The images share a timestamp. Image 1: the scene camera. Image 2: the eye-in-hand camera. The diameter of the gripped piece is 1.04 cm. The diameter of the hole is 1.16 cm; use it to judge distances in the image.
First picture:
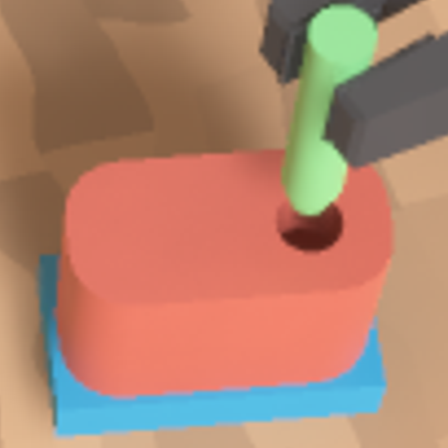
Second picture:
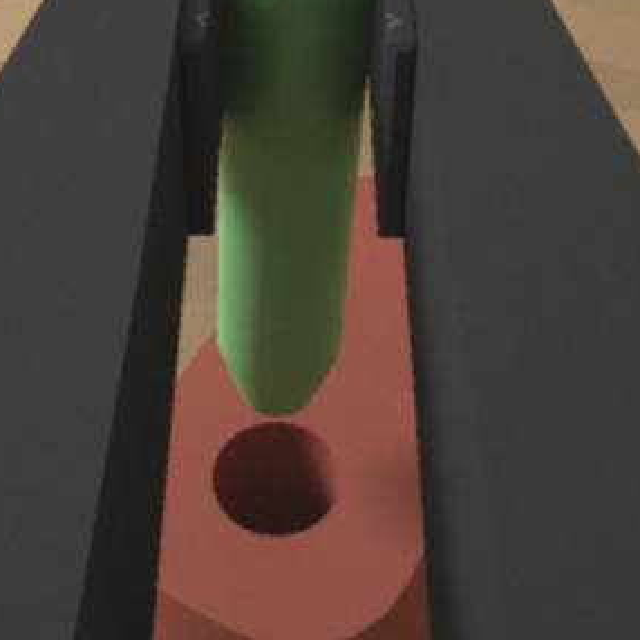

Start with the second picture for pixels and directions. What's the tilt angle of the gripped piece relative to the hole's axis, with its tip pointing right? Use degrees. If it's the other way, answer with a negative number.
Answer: -1

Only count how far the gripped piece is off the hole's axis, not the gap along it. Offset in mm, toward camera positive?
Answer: -1.8 mm
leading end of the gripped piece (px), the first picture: (308, 197)
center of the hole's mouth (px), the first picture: (309, 222)
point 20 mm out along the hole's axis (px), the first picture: (323, 165)
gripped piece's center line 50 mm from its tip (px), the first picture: (342, 36)
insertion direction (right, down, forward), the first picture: [0.00, 0.46, 0.89]
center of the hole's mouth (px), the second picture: (276, 477)
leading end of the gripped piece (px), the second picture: (277, 384)
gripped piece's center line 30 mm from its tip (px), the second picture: (291, 124)
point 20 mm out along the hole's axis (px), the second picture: (279, 328)
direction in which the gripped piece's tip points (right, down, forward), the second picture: [-0.04, 0.82, 0.58]
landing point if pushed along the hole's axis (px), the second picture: (275, 459)
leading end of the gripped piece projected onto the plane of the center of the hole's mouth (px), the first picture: (301, 227)

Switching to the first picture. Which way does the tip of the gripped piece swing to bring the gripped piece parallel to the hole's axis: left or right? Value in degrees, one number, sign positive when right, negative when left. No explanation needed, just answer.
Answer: -1
